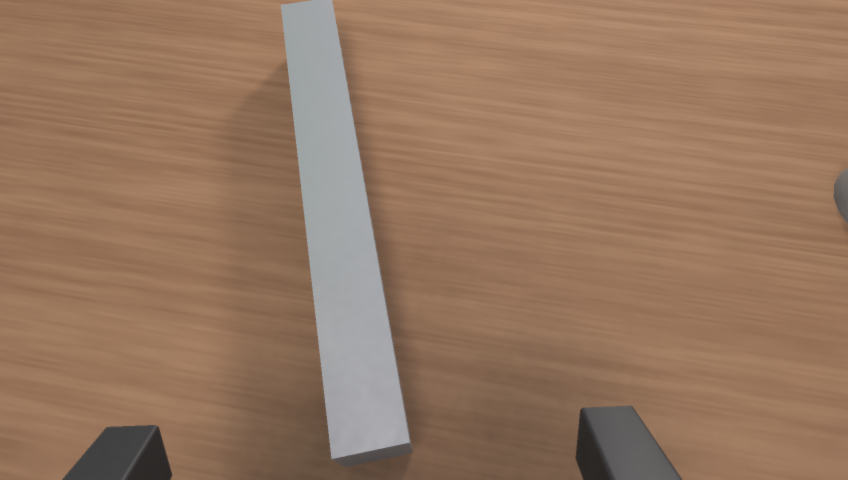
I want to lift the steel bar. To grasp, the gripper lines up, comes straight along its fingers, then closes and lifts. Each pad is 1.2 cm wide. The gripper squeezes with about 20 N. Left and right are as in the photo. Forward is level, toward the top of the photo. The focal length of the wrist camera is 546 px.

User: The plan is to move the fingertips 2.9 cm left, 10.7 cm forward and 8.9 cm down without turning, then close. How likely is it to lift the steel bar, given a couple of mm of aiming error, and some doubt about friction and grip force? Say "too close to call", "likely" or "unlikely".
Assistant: likely

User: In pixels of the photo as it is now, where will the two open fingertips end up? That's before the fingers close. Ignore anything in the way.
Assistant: (246, 199) and (422, 192)

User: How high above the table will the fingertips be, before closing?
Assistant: 1.1 cm
